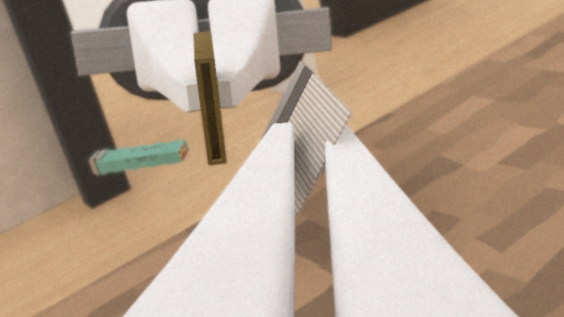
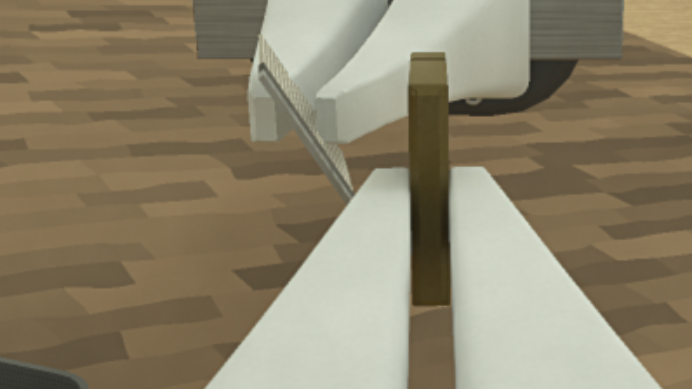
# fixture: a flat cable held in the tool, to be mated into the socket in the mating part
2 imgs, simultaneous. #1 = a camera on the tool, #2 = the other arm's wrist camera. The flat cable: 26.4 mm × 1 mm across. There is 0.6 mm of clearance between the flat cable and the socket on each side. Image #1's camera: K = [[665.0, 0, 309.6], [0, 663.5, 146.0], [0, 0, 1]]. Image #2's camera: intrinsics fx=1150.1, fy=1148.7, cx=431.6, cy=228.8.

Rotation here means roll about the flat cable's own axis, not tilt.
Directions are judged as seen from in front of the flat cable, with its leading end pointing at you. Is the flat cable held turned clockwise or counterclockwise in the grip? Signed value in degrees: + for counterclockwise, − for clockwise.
30
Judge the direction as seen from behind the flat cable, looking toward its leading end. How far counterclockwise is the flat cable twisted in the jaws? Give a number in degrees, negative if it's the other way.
-30
